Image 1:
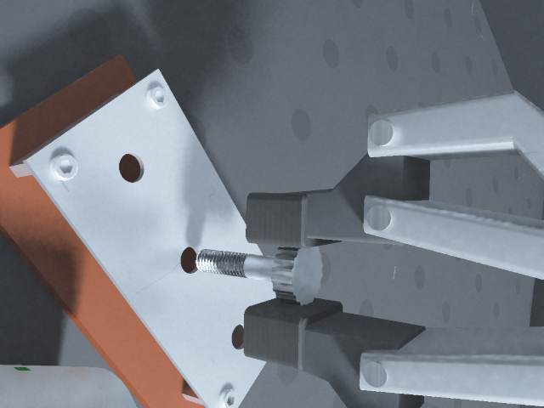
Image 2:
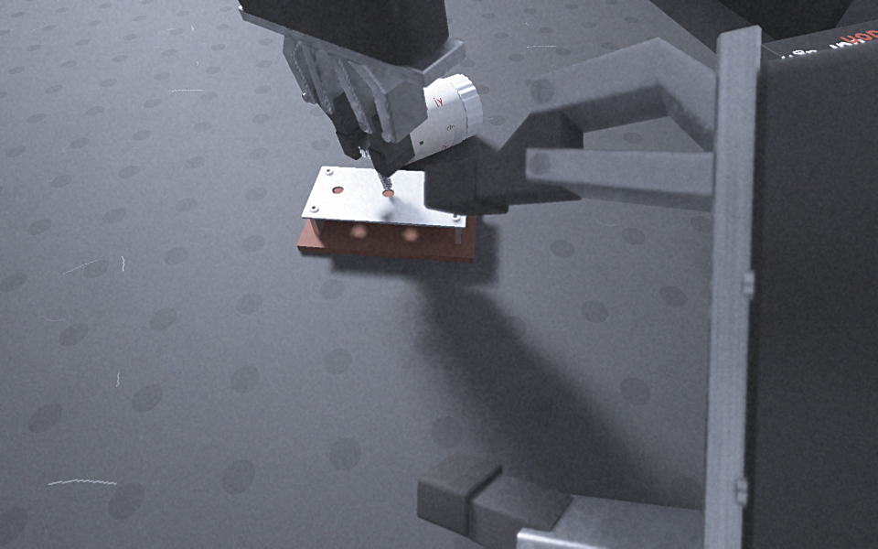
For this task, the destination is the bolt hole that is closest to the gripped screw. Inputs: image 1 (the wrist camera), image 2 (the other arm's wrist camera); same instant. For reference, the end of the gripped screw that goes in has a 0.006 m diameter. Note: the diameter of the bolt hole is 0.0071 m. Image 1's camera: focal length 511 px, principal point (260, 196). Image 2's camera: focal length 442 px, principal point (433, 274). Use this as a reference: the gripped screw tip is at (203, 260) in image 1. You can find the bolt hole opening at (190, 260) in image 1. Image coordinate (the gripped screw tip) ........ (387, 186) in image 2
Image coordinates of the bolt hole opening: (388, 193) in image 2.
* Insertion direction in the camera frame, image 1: [-0.75, 0.06, 0.66]
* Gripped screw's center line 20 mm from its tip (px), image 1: (268, 268)
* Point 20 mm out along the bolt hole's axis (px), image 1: (246, 262)
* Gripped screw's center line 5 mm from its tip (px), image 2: (385, 179)
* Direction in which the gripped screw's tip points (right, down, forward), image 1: [-0.83, -0.03, 0.56]

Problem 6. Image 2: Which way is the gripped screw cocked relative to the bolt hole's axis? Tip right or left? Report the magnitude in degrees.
8.7° right

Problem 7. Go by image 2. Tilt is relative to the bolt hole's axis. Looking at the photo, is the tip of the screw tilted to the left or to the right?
To the right.
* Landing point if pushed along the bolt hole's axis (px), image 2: (388, 193)
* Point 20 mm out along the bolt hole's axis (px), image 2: (384, 164)
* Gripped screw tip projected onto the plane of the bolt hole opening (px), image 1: (190, 259)
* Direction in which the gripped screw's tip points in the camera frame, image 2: [0.17, 0.57, 0.80]

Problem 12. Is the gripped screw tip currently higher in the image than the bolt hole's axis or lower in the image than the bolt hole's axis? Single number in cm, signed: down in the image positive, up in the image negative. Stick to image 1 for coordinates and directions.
-0.01
